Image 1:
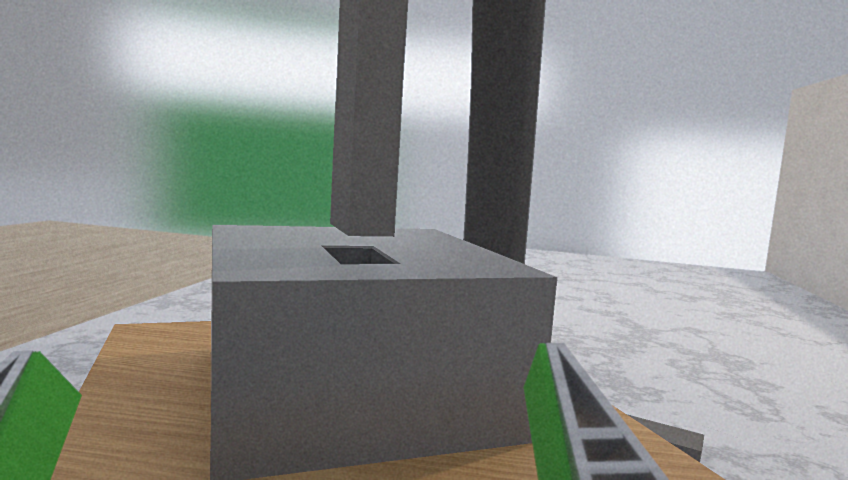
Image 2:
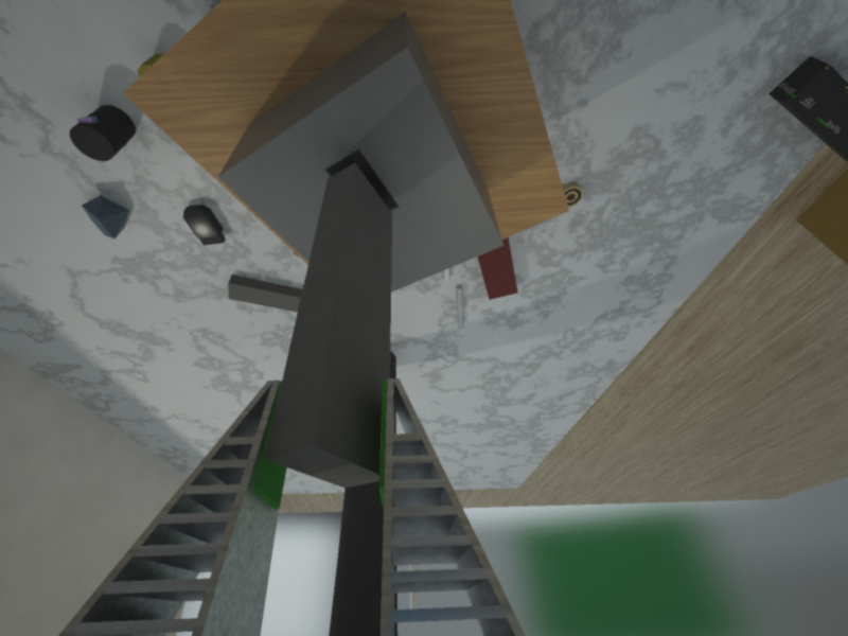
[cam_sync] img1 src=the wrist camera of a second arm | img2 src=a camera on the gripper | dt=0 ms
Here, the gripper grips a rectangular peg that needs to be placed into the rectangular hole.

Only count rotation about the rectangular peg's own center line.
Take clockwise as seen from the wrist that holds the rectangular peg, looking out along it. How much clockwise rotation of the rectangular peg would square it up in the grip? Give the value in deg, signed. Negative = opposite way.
31
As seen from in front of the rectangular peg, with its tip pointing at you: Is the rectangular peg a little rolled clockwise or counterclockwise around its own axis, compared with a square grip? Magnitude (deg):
31° clockwise
